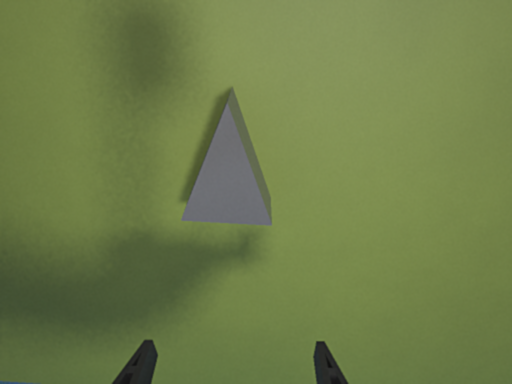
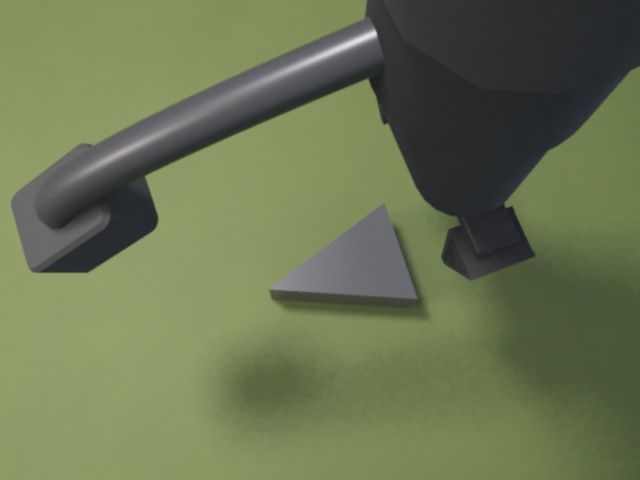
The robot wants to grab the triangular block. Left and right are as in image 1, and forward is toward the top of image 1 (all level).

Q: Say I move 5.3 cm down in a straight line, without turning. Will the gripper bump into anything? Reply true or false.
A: false
